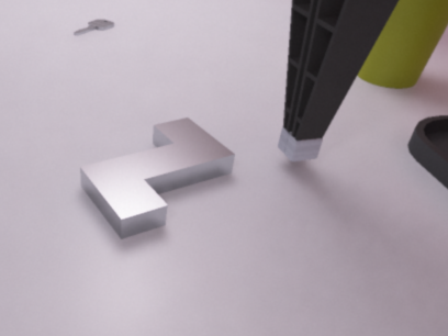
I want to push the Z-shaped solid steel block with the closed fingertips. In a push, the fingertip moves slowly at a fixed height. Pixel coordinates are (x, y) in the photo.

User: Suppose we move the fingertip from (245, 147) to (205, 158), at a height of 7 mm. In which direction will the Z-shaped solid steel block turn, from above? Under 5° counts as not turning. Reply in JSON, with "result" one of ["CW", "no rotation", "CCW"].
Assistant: {"result": "no rotation"}
